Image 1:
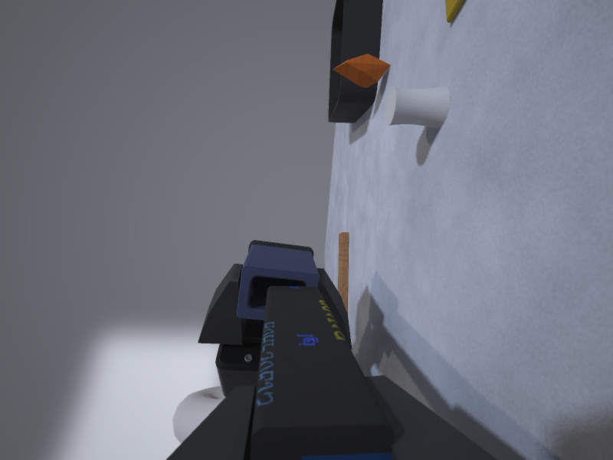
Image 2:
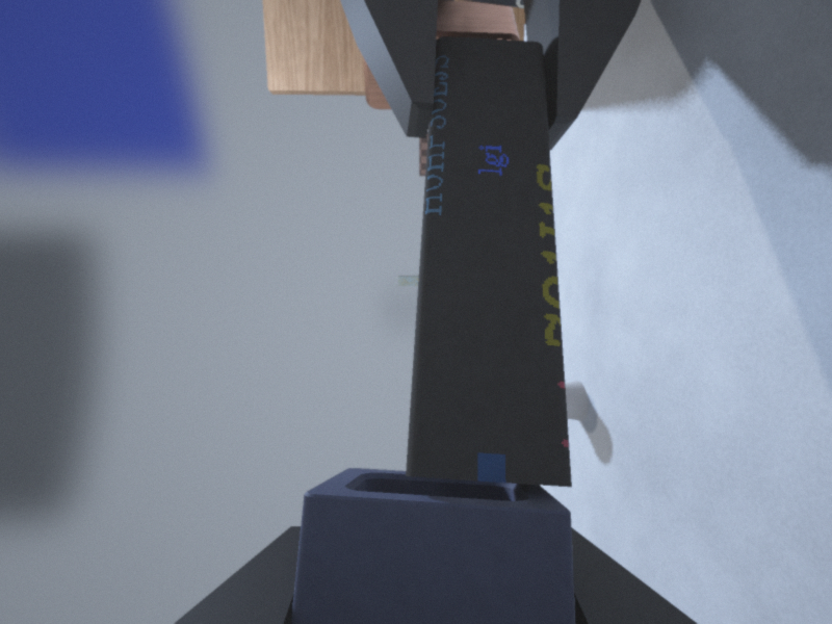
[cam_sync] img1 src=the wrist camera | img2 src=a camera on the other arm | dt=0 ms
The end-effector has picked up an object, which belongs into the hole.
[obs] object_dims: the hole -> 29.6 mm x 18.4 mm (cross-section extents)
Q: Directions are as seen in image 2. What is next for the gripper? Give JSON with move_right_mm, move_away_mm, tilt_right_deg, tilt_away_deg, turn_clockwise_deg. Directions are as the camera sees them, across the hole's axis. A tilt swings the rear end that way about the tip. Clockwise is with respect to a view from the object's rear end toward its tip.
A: {"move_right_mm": -8.3, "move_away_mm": 1.4, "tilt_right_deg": 0, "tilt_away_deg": -7, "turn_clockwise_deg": 5}
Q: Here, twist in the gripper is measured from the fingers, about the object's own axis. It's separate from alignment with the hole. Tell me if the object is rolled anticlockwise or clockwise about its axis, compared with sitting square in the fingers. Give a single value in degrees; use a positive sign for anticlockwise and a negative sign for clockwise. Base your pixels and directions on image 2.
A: -5
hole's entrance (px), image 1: (278, 296)
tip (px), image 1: (293, 301)
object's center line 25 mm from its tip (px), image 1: (296, 319)
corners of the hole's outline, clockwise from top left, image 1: (252, 276), (307, 282), (302, 314), (248, 309)
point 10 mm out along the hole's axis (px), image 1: (277, 304)
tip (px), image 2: (482, 479)
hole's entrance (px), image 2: (436, 484)
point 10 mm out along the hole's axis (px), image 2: (438, 429)
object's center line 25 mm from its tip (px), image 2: (483, 346)
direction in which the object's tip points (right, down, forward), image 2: [-0.06, 0.94, -0.35]
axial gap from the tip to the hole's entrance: 1.6 mm
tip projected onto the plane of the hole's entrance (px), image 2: (482, 489)
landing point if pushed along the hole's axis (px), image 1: (293, 300)
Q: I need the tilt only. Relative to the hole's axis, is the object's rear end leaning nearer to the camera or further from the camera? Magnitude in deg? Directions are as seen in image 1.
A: nearer, 7 degrees
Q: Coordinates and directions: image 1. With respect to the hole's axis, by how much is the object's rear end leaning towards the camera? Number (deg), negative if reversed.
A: 7
